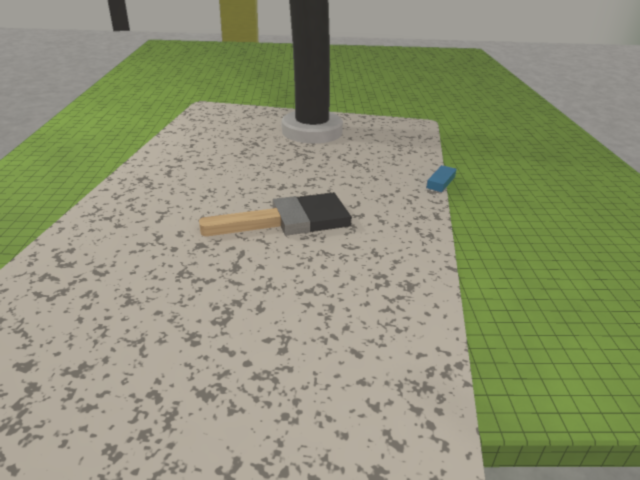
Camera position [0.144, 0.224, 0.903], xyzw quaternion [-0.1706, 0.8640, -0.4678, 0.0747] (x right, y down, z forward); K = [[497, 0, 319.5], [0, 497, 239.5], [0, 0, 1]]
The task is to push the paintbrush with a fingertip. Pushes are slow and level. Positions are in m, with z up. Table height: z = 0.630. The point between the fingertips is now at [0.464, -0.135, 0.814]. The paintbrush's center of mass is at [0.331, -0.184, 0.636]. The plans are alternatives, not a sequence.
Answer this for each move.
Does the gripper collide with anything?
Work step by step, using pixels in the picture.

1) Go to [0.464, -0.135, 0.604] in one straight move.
Path of the gripper's tip: [121, 29] to [158, 236]
Height above the table: 0.184 m to -0.026 m
After 0.185 m, a finger hits the table at [160, 215].
Answer: Yes.

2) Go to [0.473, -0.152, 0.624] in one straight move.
Path of the gripper's tip: [121, 29] to [157, 211]
Height above the table: 0.184 m to -0.006 m
After 0.186 m, a finger hits the table at [162, 206].
Answer: Yes.
